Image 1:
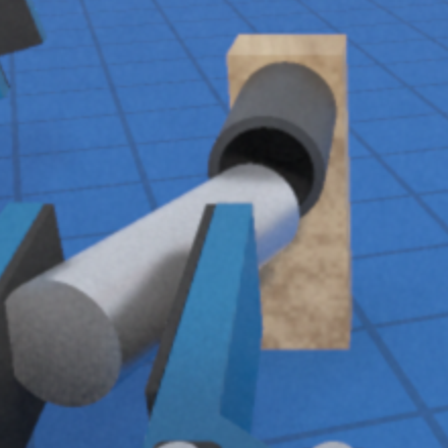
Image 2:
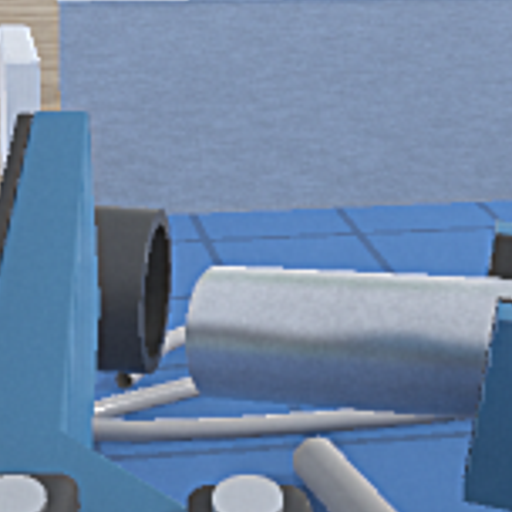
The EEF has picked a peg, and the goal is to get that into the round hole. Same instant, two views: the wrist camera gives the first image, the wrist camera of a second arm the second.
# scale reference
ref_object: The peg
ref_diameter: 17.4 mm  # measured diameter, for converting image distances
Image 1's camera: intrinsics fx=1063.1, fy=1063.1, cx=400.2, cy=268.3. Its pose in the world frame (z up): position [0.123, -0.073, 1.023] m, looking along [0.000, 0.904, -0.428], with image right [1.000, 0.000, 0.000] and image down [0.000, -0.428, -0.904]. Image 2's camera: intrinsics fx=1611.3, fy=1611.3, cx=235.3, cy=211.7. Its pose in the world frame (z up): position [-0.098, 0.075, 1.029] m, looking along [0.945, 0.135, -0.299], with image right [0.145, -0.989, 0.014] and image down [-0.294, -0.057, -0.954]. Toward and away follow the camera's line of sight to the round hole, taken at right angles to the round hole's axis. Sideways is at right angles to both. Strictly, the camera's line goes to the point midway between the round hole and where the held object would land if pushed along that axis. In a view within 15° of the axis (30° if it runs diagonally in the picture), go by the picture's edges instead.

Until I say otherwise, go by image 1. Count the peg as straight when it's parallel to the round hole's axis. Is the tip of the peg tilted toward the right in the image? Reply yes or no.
yes

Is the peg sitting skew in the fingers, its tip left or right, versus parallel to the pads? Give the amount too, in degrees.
15.1° right

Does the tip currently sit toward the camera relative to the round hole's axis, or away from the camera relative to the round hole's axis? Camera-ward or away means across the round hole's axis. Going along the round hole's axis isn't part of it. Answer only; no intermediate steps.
away

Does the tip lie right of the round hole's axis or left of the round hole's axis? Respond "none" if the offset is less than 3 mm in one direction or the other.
none
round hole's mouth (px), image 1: [266, 172]
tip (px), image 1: [253, 211]
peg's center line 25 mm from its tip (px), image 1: [193, 252]
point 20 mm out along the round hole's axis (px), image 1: [253, 213]
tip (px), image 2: [214, 331]
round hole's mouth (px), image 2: [156, 291]
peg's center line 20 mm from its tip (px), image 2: [358, 341]
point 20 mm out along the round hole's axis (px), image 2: [307, 301]
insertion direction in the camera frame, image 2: [-0.99, -0.06, 0.13]
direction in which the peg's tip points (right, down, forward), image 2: [-0.91, -0.03, 0.41]
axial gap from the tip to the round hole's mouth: 8.0 mm
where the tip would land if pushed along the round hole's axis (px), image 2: [154, 327]
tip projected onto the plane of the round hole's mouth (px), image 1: [259, 195]

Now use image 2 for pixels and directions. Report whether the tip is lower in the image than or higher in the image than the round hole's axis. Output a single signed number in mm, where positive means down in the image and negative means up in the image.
4.8

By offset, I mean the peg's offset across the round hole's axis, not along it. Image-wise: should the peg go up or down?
Up
